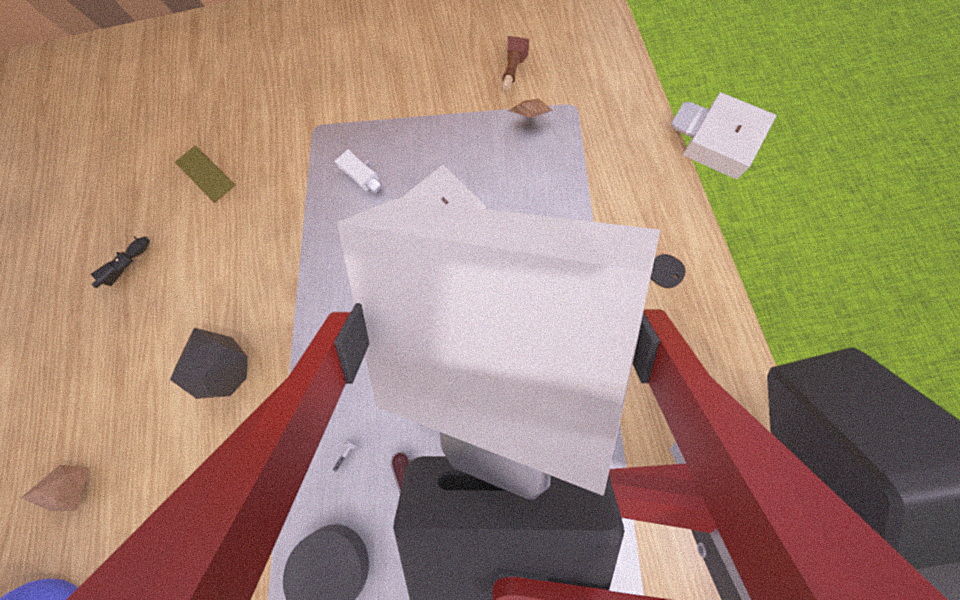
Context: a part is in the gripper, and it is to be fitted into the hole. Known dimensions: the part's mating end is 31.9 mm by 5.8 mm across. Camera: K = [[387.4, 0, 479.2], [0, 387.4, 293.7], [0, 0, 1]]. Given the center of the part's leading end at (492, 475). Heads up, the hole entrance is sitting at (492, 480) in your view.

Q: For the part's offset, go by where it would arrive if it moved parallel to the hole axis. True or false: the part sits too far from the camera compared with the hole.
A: False
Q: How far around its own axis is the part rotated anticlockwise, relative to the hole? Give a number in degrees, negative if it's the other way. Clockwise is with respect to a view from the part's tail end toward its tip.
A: -24.6
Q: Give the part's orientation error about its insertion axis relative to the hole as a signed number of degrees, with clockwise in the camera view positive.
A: 24.6°
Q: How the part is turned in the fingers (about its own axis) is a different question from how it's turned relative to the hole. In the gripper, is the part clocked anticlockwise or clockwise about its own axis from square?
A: clockwise
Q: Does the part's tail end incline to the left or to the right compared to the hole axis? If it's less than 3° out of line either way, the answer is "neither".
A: neither
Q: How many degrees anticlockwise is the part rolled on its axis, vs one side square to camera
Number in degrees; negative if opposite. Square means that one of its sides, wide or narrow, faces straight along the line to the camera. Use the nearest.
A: -25.2
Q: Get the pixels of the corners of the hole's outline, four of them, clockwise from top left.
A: (439, 471), (546, 471), (548, 491), (437, 490)
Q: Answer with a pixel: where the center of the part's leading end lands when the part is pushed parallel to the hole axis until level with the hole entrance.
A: (493, 489)
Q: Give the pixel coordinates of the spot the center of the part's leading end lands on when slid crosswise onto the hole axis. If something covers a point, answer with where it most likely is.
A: (492, 467)
